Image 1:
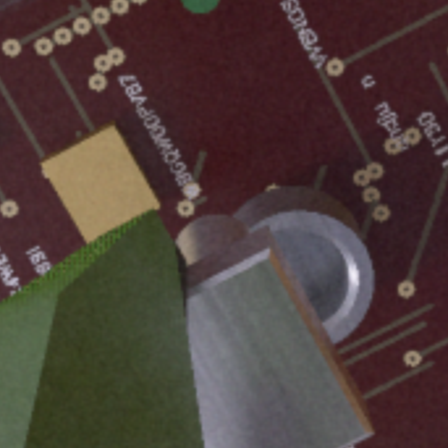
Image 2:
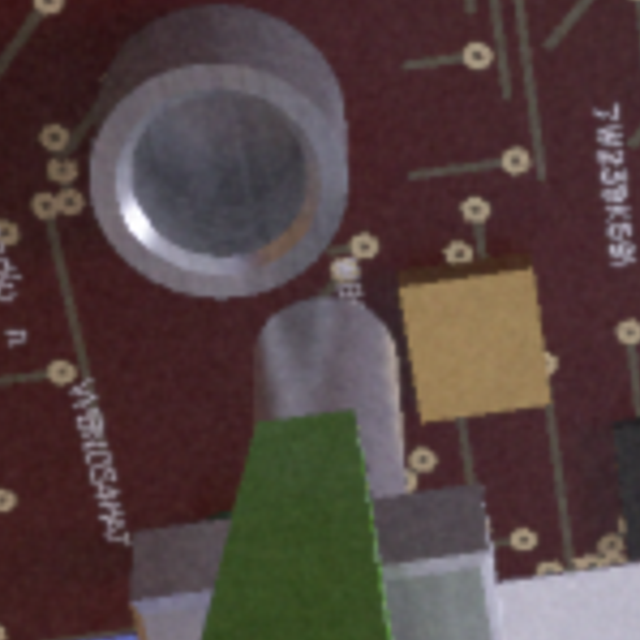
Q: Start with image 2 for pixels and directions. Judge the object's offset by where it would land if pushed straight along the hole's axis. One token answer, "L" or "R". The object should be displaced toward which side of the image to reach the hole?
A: L

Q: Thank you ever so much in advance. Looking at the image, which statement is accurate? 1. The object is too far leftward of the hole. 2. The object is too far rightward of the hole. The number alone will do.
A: 2

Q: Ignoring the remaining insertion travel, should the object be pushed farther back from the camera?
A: No.

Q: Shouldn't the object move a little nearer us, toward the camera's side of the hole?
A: Yes

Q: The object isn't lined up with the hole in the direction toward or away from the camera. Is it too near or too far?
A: Too far
